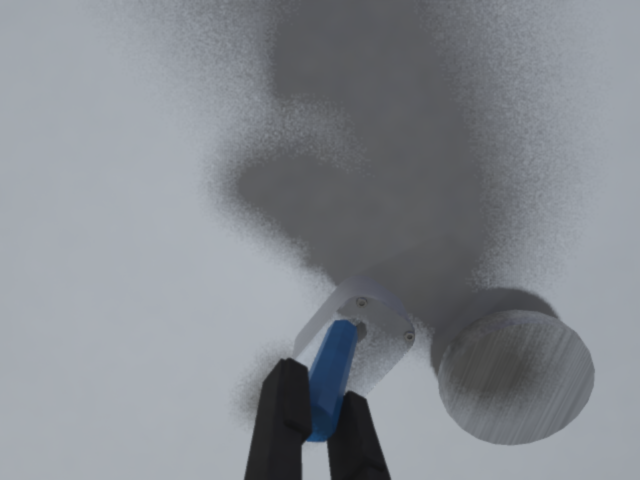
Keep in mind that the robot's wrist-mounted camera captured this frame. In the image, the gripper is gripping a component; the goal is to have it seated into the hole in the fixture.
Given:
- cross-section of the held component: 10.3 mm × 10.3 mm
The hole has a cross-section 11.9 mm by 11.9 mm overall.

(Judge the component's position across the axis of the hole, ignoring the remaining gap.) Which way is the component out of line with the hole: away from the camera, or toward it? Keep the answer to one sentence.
It is out of line toward the camera.

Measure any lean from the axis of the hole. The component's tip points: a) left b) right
b

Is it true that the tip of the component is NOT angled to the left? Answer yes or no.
yes

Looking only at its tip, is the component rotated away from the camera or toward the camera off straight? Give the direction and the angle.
Away from the camera, 6°

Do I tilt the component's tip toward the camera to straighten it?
Yes.

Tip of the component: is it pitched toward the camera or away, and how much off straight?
Away, 6°

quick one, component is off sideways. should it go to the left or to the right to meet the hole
to the right

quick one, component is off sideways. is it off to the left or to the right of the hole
to the left

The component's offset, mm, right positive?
-4 mm
